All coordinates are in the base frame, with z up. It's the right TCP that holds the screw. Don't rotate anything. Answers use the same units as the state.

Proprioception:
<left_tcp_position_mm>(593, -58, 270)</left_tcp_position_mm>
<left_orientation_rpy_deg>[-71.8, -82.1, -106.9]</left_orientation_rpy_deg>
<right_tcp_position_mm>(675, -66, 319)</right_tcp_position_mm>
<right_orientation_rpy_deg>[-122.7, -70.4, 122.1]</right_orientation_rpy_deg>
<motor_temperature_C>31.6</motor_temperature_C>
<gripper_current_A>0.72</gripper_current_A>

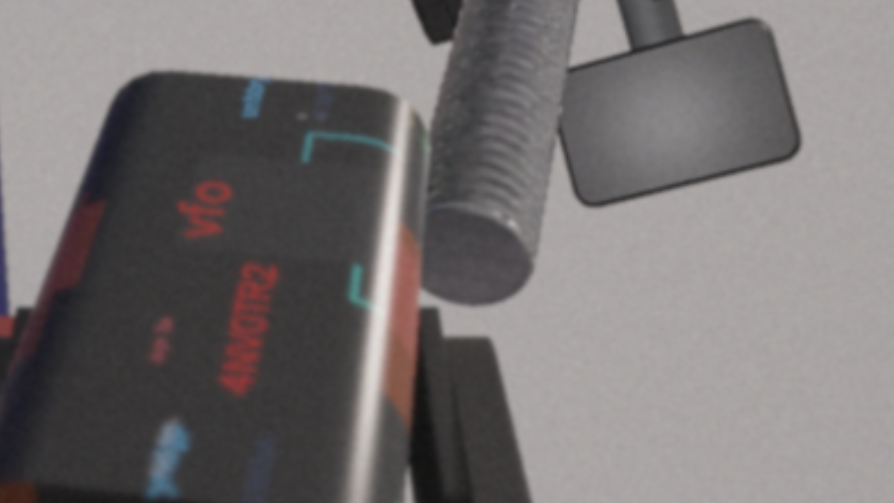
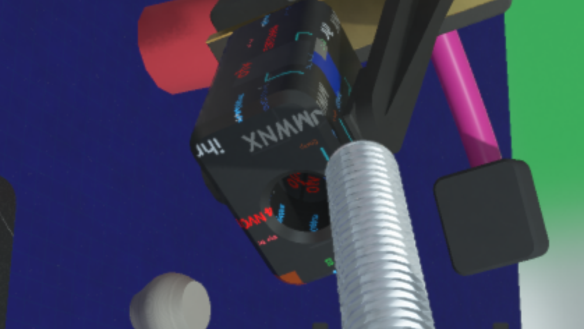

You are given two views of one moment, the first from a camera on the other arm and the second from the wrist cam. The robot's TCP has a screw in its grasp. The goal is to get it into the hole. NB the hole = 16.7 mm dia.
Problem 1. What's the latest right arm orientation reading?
[-122.7, -70.4, 122.1]
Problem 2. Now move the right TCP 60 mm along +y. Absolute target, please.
(675, -6, 319)
